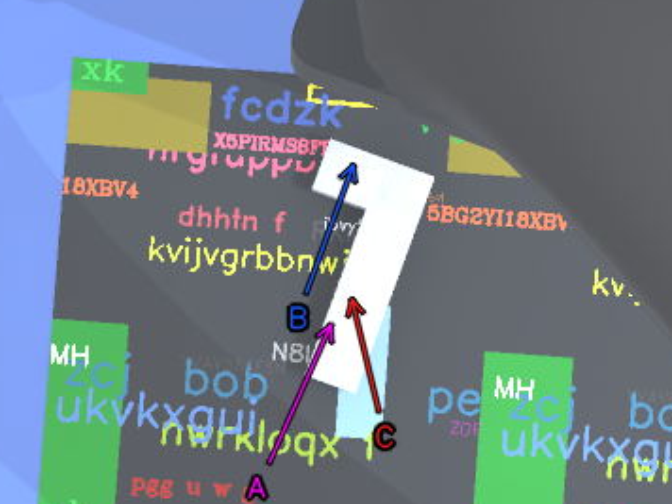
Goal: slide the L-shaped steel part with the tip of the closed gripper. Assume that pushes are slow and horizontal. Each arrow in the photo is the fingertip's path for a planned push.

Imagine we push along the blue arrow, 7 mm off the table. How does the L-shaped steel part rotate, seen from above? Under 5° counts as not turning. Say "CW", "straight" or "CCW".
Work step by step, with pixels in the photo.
The push goes from (306, 293) to (353, 165).
In the photo, it goes mostly up.
The center of mass is at (364, 255).
The push's line passes left of the center of mass.
Pushing up, left of the center of mass, turns it clockwise.
Answer: CW
